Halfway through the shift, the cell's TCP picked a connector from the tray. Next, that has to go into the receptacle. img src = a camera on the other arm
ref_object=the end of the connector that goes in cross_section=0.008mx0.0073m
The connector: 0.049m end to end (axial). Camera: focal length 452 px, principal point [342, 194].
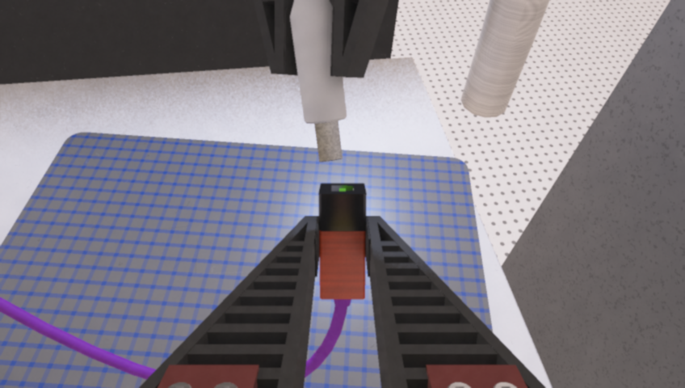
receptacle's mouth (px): [342, 188]
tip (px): [330, 158]
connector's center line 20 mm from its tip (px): [322, 94]
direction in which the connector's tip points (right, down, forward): [0.12, 0.96, 0.26]
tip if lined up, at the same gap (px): [342, 151]
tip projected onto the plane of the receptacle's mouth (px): [330, 198]

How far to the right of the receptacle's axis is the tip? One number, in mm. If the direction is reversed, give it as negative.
-3.9

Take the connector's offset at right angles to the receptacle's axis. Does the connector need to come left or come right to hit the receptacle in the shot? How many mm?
Right, 3.9 mm

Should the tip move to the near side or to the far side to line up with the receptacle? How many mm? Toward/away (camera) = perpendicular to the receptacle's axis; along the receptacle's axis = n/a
14.0 mm to the far side

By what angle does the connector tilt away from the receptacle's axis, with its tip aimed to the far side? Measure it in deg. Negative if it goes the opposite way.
1

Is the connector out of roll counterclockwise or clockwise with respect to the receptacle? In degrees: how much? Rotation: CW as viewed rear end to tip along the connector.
4 deg counterclockwise
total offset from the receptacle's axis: 14.6 mm
